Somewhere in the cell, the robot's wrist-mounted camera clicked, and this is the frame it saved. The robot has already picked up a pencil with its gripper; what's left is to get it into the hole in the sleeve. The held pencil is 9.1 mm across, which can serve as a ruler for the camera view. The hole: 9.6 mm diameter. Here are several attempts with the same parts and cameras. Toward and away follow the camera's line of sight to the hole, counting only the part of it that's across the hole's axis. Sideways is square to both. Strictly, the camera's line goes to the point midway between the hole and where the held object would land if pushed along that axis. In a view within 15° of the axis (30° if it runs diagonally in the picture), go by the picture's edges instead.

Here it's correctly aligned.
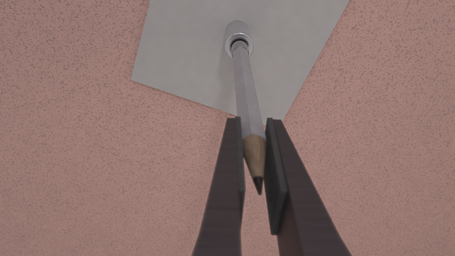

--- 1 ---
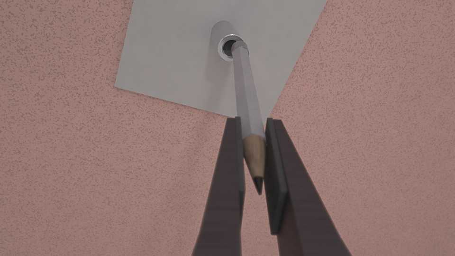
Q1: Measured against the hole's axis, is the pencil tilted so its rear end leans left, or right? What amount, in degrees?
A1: 7° left
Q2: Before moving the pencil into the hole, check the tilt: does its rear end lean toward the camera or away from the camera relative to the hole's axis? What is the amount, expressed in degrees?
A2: 5° toward
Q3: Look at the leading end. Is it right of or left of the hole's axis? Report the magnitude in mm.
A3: 4 mm right
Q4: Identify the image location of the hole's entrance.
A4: (231, 48)

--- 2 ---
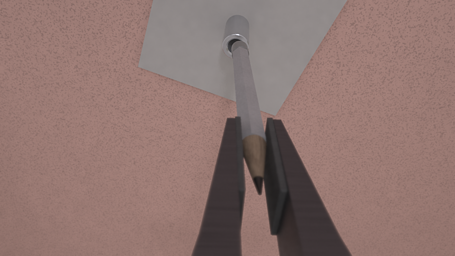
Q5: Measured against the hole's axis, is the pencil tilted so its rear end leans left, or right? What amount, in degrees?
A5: 4° right
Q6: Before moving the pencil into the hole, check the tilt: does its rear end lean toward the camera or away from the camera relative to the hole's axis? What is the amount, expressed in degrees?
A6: 8° toward
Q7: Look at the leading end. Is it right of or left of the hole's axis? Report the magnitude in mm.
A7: 2 mm right
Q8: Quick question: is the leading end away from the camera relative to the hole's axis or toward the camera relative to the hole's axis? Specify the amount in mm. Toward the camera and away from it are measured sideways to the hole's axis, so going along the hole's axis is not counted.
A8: 5 mm toward
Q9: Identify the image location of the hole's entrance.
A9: (235, 47)

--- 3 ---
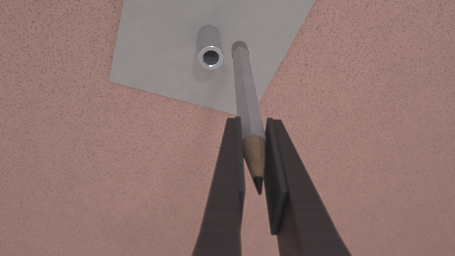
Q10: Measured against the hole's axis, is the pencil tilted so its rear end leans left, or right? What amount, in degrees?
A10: 3° left
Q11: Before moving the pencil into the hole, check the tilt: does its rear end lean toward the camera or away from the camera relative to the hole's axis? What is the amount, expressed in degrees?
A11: 10° toward
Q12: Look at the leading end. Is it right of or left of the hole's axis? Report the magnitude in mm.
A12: 17 mm right
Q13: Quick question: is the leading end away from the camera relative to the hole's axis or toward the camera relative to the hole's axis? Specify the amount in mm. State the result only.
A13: 9 mm toward
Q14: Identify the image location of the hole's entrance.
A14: (211, 58)

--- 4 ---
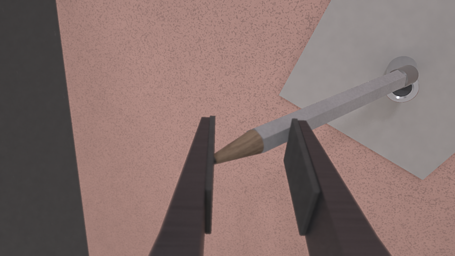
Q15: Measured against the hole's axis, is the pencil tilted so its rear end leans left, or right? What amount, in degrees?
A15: 26° left
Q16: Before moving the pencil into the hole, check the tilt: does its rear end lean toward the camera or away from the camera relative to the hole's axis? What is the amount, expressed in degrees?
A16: 8° toward
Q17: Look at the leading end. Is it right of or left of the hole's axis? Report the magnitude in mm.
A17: 3 mm right
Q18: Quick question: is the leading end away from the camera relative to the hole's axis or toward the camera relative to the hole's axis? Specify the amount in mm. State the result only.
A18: 12 mm toward
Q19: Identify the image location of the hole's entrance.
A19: (401, 88)

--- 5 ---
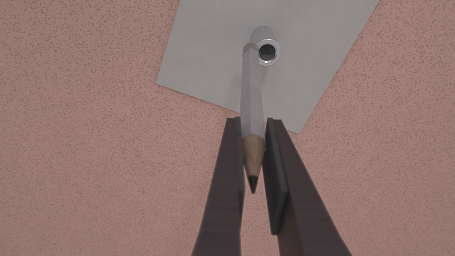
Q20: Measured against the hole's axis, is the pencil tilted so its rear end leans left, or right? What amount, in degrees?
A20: 2° left
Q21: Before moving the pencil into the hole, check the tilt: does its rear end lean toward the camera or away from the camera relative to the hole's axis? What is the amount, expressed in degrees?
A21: 1° toward
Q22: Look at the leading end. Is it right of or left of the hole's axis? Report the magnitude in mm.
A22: 9 mm left
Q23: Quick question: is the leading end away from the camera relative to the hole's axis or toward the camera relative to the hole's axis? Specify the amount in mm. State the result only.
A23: 5 mm toward
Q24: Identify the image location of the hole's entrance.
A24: (267, 53)
